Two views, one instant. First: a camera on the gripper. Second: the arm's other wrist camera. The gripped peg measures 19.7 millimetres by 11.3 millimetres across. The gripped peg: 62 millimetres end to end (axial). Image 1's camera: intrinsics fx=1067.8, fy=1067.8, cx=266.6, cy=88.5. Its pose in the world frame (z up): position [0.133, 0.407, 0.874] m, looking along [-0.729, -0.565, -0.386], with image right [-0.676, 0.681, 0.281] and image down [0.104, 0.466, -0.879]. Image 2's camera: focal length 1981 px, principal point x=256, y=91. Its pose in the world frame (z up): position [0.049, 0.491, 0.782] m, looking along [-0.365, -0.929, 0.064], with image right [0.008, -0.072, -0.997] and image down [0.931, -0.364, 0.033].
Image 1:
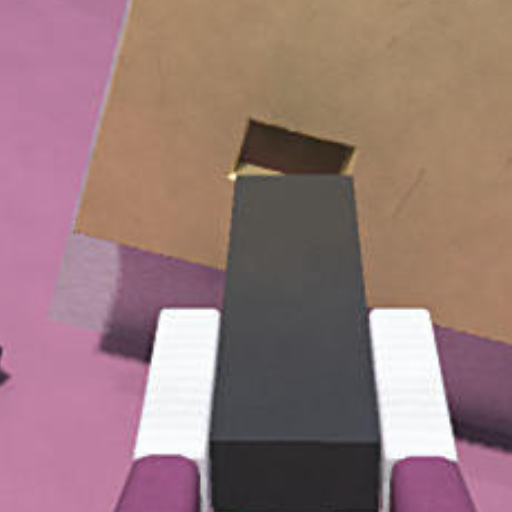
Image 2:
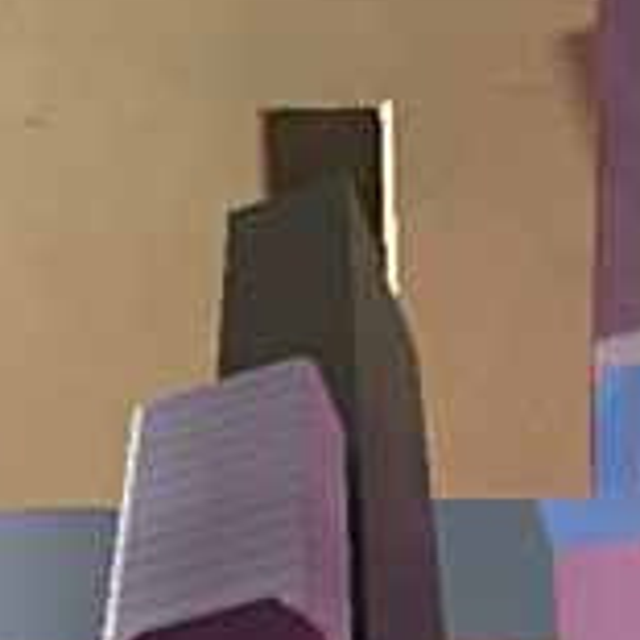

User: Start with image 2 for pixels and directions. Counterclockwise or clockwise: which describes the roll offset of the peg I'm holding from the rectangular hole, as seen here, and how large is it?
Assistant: Counterclockwise, 17°.
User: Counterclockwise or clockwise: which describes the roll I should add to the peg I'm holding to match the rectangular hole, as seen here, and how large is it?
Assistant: Clockwise, 17°.
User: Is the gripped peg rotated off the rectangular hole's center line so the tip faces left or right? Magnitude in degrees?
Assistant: left, 1 degree
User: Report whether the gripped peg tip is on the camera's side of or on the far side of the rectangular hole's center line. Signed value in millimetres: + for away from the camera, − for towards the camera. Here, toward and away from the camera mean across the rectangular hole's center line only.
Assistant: 0
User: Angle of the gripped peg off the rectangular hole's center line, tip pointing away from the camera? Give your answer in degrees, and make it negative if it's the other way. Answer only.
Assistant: 0
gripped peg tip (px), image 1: x=294, y=204
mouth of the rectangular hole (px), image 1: x=293, y=162
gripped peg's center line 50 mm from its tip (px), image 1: x=294, y=406
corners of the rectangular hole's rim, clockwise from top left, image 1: x=250, y=121, x=355, y=149, x=336, y=202, x=232, y=175
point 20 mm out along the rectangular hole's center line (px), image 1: x=294, y=218
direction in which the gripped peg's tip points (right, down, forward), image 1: [0.02, -0.42, 0.91]
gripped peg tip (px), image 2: x=324, y=283
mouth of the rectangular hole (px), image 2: x=326, y=203
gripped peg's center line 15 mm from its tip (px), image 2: x=326, y=374
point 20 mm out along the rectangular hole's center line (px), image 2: x=323, y=309
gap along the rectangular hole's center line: 15 mm
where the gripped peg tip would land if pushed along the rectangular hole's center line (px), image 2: x=326, y=203
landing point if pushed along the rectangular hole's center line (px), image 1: x=293, y=162
